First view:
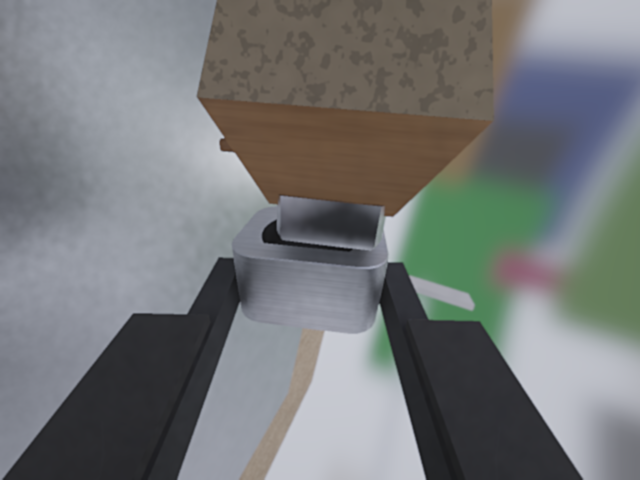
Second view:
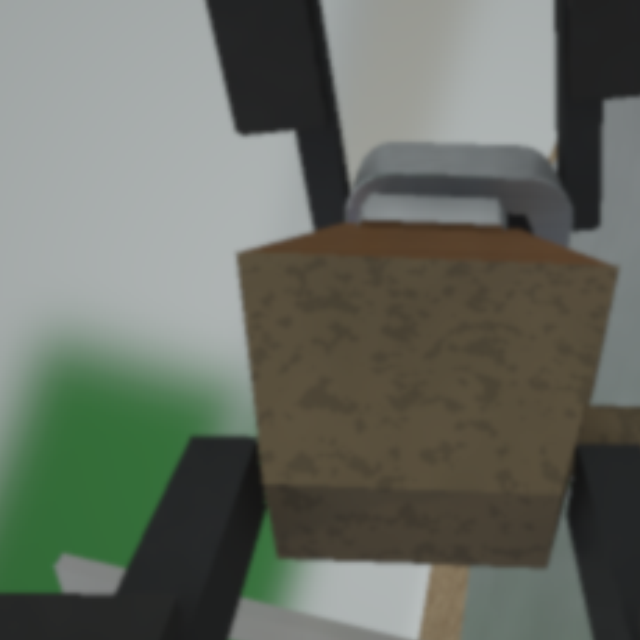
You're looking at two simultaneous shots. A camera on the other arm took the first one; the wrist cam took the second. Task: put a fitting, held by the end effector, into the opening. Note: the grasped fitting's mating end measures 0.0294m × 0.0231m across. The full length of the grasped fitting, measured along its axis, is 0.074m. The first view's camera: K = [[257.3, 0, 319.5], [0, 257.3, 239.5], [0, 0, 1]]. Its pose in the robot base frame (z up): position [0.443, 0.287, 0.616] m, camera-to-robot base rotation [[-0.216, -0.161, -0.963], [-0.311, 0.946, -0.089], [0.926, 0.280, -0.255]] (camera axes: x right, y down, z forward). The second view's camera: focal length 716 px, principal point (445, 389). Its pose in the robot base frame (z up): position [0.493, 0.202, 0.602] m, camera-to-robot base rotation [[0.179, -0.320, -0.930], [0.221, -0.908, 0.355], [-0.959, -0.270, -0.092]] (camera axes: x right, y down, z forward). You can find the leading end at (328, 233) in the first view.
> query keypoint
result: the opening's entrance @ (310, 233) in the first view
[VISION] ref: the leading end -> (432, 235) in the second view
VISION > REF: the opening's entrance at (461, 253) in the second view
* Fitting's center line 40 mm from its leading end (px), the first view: (345, 67)
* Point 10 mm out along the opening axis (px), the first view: (311, 202)
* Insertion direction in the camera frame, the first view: [-0.04, 0.87, 0.50]
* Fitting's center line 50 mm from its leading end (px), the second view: (421, 397)
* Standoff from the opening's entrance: 3 mm
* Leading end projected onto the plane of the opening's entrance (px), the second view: (432, 229)
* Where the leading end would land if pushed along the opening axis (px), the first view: (328, 243)
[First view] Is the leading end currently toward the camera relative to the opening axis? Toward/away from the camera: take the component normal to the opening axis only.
Yes
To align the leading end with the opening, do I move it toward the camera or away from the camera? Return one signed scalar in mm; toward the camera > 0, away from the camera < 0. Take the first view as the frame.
-5
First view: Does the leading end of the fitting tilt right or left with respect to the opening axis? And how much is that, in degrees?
Left, 2 degrees
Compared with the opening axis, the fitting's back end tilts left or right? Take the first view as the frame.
Right
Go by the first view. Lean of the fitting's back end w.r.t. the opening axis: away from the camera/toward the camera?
Away
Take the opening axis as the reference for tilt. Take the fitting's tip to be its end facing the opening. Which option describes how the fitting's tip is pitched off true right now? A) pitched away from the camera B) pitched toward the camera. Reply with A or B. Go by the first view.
B
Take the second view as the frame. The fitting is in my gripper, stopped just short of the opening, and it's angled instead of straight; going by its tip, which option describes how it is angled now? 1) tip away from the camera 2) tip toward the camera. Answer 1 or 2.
2
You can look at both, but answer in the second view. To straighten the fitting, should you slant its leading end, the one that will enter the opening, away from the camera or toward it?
away
